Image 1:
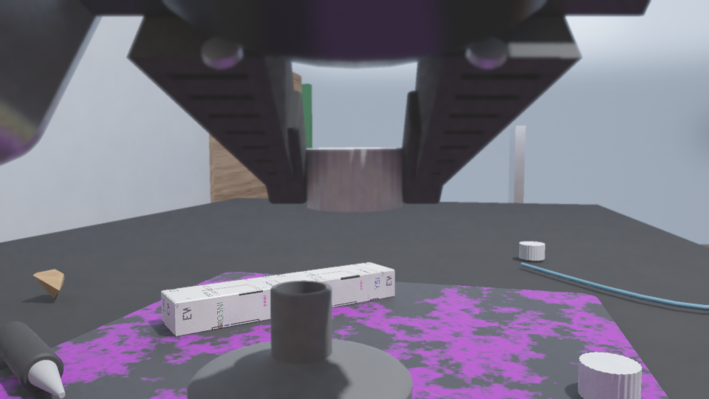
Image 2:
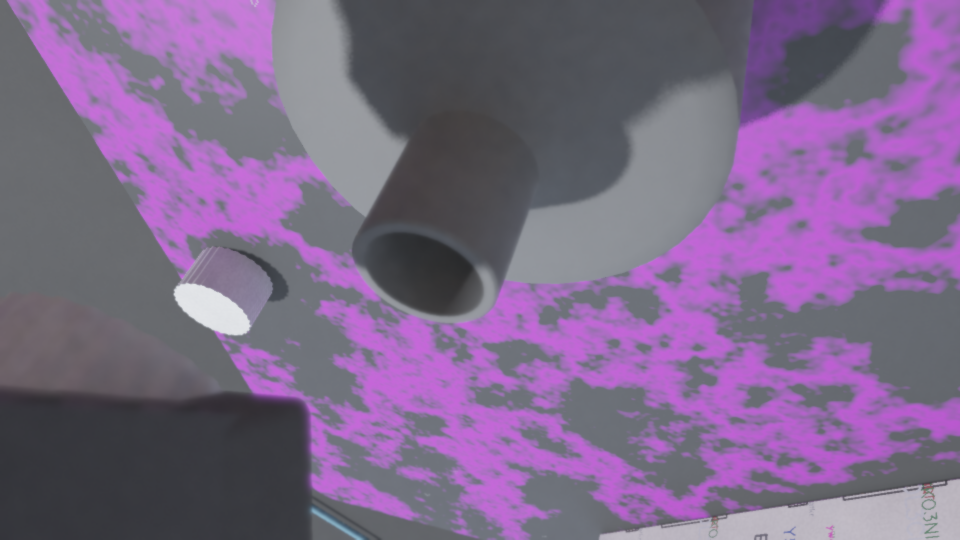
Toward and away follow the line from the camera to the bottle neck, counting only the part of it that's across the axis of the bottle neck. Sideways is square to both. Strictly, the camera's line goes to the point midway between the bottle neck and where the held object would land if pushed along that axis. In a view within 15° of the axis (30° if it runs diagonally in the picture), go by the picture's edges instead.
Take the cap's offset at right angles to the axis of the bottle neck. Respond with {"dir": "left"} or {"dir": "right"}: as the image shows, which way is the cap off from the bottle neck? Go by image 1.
{"dir": "right"}
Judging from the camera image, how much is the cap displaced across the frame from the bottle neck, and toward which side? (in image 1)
13.0 mm toward the right
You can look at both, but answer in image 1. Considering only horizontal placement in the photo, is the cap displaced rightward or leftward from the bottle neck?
It's displaced rightward.
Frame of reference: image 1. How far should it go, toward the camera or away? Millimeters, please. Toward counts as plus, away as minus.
-12.8 mm
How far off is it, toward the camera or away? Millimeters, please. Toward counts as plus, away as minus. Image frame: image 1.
+12.8 mm
